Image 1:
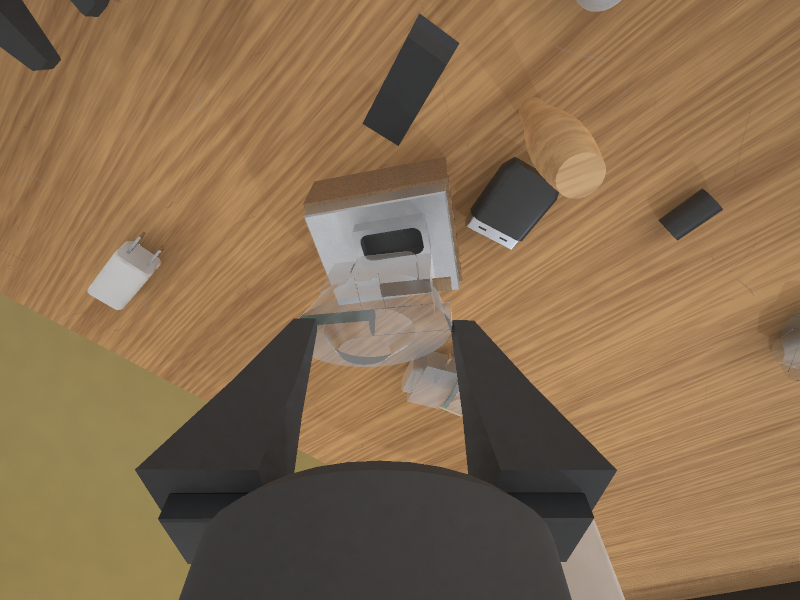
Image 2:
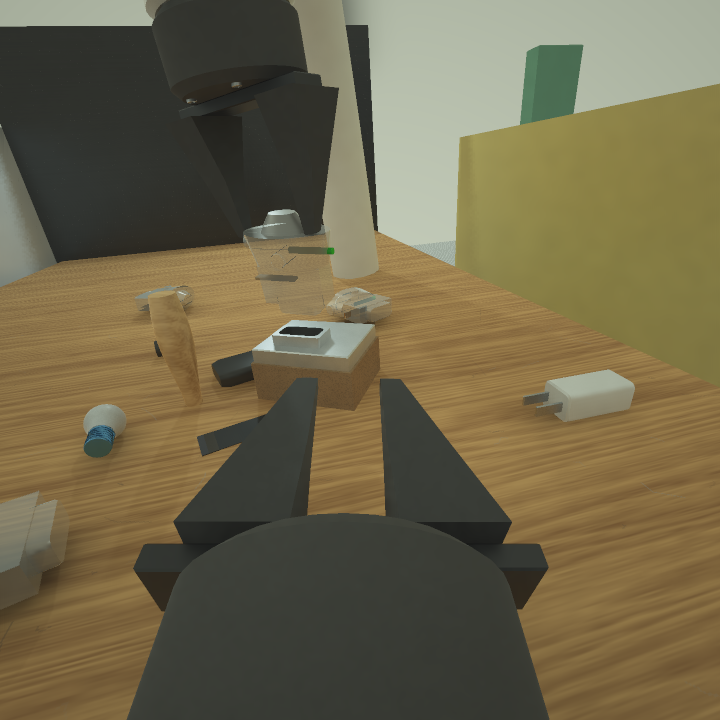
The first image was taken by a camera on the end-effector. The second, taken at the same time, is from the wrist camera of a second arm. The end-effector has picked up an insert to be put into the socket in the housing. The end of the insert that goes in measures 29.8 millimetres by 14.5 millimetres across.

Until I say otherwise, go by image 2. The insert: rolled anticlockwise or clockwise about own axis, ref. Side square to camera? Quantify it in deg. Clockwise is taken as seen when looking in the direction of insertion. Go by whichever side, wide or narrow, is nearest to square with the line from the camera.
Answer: clockwise, 32.5 degrees

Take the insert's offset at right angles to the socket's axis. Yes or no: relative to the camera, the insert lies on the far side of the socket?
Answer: Yes

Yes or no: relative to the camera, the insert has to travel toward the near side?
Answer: Yes

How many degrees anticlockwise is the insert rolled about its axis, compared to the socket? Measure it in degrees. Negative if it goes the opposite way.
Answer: -2.1

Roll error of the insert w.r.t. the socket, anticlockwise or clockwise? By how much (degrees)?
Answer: clockwise, 2.1 degrees

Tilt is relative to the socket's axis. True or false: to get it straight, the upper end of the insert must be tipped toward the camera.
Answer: False

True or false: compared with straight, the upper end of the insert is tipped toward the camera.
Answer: True

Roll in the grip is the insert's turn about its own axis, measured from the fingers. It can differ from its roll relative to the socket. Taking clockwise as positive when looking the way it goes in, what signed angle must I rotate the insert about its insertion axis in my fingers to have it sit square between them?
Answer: 10.6°
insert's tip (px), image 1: [387, 267]
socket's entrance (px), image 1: [392, 244]
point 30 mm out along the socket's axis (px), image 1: [388, 281]
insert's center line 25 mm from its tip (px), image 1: [380, 293]
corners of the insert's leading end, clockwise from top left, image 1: [354, 257], [415, 250], [419, 277], [360, 283]
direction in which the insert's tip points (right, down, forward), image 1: [0.09, -0.50, 0.86]
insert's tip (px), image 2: [302, 309]
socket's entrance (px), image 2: [301, 331]
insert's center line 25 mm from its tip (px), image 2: [295, 275]
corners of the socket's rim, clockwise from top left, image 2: [276, 333], [286, 325], [325, 328], [316, 336]
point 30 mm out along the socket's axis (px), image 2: [294, 288]
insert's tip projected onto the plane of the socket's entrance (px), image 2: [305, 329]
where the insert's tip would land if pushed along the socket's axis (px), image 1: [389, 250]
